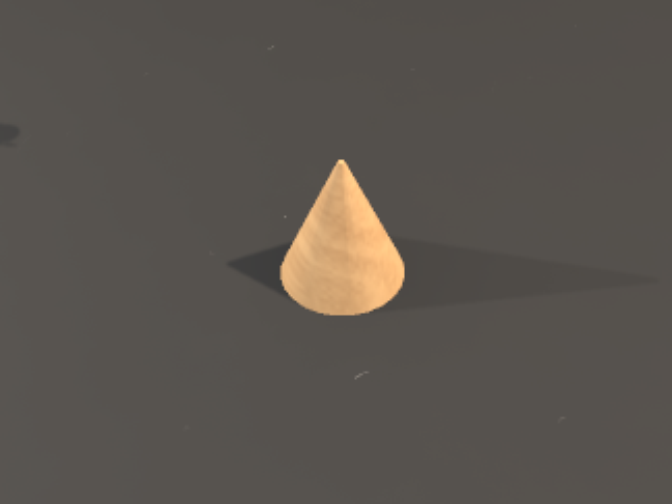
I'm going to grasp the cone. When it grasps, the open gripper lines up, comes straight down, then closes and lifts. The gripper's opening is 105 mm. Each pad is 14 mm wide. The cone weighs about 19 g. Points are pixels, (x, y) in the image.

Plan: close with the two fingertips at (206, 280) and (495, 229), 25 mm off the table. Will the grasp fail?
Yes.
